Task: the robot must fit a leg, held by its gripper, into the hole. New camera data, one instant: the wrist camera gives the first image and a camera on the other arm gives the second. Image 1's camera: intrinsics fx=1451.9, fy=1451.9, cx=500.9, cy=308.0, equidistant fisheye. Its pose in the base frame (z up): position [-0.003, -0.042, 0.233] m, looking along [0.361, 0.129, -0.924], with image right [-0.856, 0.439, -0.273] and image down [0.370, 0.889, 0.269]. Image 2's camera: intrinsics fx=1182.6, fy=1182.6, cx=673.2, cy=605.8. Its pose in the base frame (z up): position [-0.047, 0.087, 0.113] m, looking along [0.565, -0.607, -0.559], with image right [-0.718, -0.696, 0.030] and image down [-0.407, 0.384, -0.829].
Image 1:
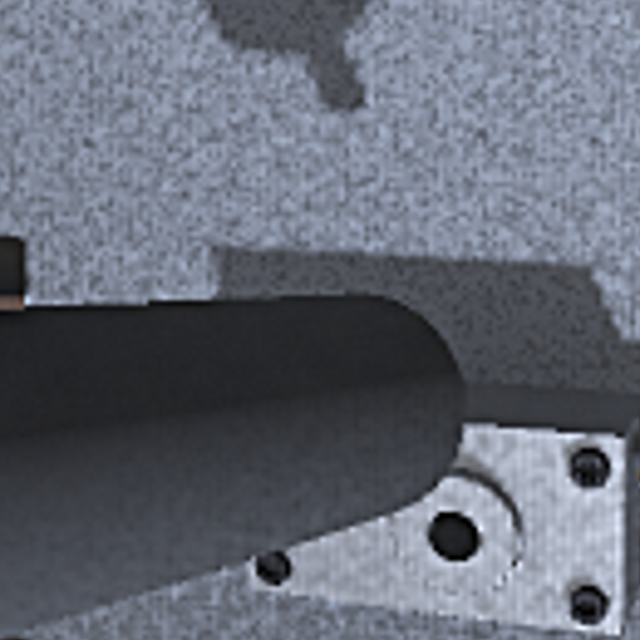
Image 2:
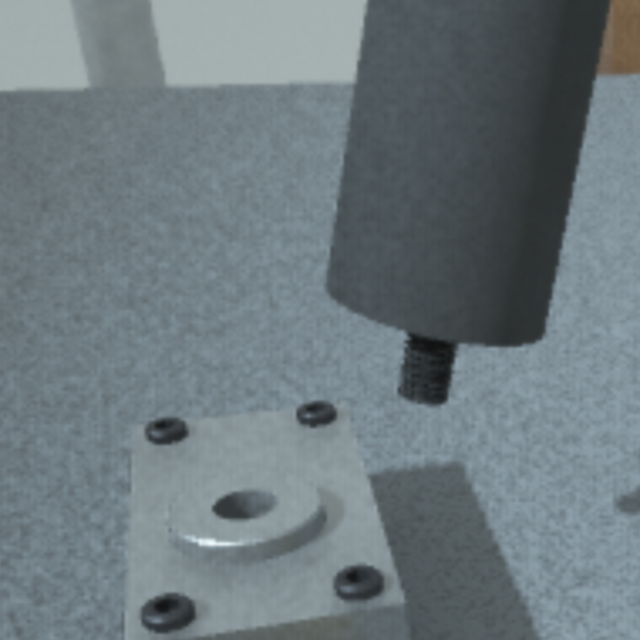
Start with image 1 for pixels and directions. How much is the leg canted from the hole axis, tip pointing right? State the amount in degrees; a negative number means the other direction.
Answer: 3
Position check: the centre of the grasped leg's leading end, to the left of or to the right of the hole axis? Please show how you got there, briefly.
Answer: Tip at x=397, y=399, hole at x=453, y=536
Gap along the axis ≈ 12.1 mm
Pushed straight in, it lands at x=422, y=374
Its miss has a component of 28.4 px left
Scale that way ≈ 5.87 px/mm
Offset = 28.4 / 5.87 = 4.8 mm
So: Left
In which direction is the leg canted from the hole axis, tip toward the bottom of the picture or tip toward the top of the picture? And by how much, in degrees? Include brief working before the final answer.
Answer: Tip at x=397, y=399
50 mm back along its center line: x=240, y=427
If it were straight, that would be at x=260, y=531
The difference has a component of 96.7 px toward the top of the picture
At about 7.57 px/mm, that's 96.7 / 7.57 = 12.8 mm
Its rear end leans asin(12.8 / 50) = 15° that way, so its tip points toward the bottom of the picture
So: 15° down
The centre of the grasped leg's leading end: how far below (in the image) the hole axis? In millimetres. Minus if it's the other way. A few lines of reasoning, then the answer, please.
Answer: Tip at x=397, y=399, hole at x=453, y=536
Gap along the axis ≈ 12.1 mm
Pushed straight in, it lands at x=422, y=374
Its miss has a component of 159.1 px toward the top of the picture
Scale that way ≈ 5.69 px/mm
Offset = 159.1 / 5.69 = 28.0 mm
So: -28.0
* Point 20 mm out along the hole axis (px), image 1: x=414, y=589
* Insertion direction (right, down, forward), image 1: [0.27, -0.27, 0.92]
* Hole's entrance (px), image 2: x=245, y=504
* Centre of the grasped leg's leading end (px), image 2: x=422, y=396
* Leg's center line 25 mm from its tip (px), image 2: x=450, y=232
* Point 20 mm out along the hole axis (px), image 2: x=220, y=379
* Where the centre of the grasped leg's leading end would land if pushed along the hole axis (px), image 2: x=429, y=467
